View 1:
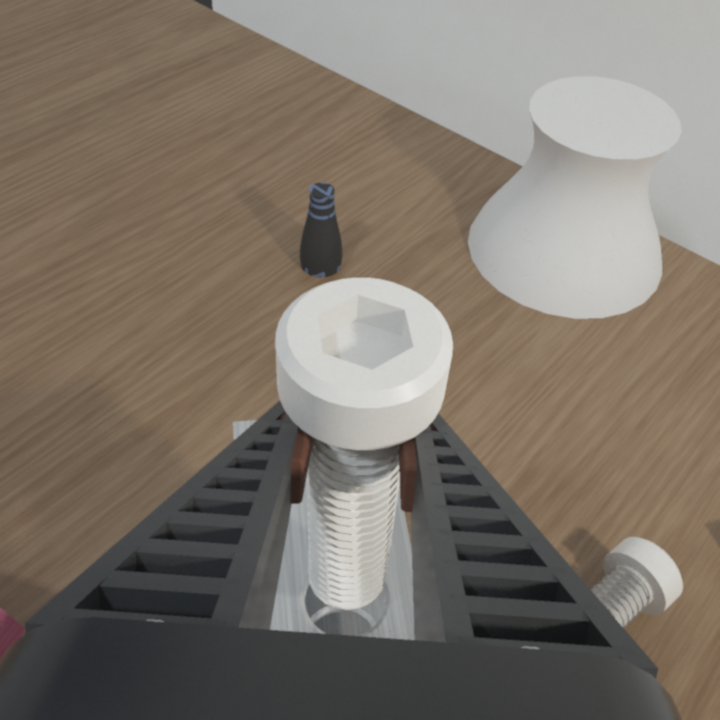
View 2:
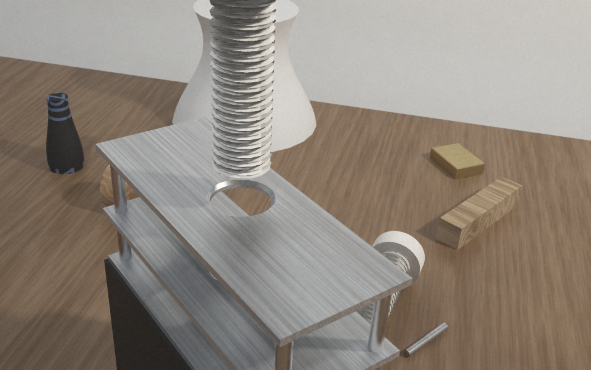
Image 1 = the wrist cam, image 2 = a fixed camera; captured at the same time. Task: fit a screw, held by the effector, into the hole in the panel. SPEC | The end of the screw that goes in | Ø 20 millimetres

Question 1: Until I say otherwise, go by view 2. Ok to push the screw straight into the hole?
Yes. It's lined up and straight, so push it straight in.
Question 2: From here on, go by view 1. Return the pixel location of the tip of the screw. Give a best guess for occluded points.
(347, 574)
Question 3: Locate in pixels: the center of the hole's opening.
(344, 596)
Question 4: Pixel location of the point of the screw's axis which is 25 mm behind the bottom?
(350, 522)
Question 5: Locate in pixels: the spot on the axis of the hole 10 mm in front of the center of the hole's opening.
(346, 579)
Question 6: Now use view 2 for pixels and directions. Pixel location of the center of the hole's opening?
(240, 197)
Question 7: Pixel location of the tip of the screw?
(241, 165)
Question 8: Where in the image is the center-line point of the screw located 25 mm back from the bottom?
(242, 96)
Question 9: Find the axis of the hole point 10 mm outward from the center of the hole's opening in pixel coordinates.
(241, 172)
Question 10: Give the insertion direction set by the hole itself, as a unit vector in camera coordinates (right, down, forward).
[-0.05, 0.85, 0.52]
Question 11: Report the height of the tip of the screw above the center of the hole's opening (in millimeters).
12.3
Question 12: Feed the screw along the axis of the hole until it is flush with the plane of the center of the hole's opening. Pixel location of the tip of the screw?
(241, 197)
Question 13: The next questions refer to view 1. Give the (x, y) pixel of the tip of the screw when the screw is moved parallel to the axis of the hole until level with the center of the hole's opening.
(345, 596)
